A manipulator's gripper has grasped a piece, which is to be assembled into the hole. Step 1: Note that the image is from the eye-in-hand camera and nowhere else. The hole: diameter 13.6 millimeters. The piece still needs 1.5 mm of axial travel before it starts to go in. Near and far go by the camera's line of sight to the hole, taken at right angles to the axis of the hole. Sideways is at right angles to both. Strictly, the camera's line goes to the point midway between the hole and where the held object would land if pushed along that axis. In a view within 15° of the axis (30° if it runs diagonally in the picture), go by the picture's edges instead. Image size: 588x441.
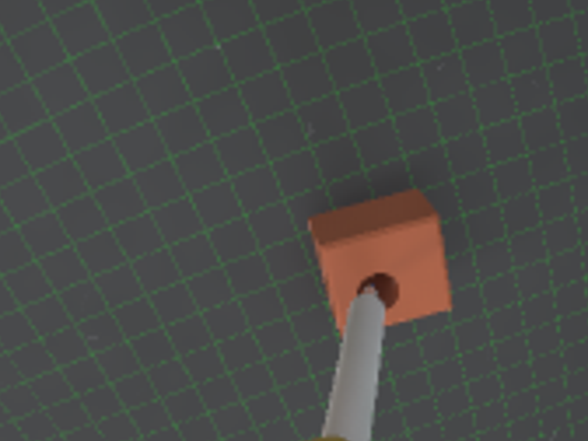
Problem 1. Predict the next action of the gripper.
Tilt the piece's back end 13° to the right and 12° away from the viewer, pivoting on its leading end. Move the piece 4.8 mm away from the viewer. Then slide it straight in.
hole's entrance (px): (378, 293)
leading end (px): (370, 284)
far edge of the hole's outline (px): (386, 310)
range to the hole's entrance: 24.0 cm
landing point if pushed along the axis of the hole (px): (369, 282)
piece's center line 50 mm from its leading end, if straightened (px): (415, 380)
